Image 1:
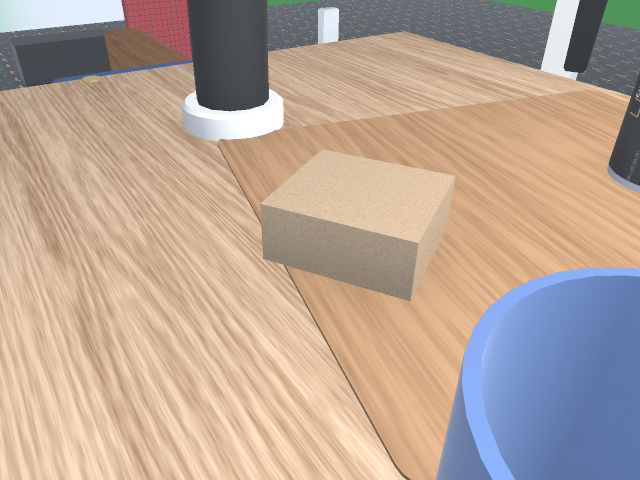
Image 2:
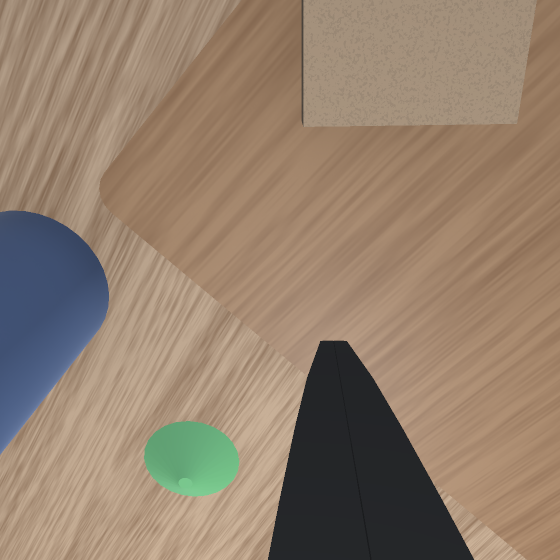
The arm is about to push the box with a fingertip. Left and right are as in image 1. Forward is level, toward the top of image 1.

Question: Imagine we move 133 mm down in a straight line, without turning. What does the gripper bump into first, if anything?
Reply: The table
